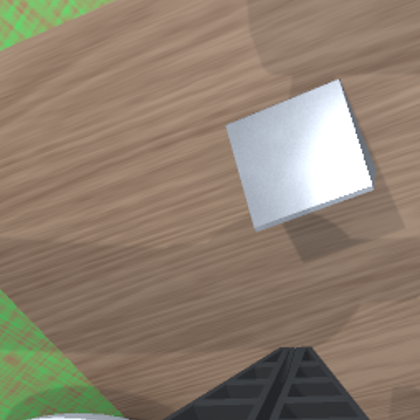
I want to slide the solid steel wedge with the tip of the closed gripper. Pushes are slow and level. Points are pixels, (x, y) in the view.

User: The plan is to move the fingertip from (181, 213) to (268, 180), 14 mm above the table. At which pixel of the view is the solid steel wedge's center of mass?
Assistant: (305, 164)

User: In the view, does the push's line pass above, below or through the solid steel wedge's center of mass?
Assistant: Through it

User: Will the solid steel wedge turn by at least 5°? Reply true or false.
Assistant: false
